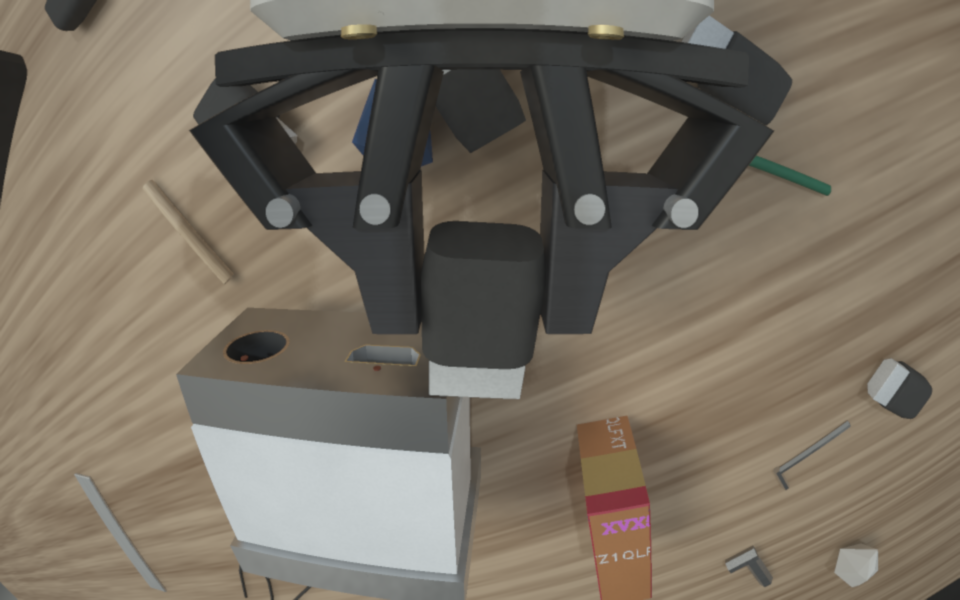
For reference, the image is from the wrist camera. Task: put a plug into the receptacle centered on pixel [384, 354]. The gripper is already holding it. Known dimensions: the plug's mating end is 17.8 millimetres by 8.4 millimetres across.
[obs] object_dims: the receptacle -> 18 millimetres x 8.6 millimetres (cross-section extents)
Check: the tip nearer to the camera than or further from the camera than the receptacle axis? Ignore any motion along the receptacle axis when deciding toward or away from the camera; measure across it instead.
nearer
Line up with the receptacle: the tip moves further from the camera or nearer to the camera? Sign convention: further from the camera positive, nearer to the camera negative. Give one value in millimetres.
28.2
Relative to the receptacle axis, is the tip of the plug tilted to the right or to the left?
left
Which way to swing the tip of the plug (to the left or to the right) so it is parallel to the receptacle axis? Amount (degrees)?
right, 2 degrees
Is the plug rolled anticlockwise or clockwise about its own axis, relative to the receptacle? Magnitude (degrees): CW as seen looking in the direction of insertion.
anticlockwise, 5 degrees
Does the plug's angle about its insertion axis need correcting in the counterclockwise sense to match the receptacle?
No.
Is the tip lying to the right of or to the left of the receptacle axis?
right
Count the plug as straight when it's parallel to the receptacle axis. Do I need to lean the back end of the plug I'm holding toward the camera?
No.
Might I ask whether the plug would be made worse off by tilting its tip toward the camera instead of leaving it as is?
No
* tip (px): [474, 382]
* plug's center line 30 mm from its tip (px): [484, 257]
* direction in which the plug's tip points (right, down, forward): [-0.06, 0.80, 0.60]
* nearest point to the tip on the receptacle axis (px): [381, 326]
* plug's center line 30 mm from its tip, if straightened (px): [474, 240]
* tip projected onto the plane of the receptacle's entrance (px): [475, 414]
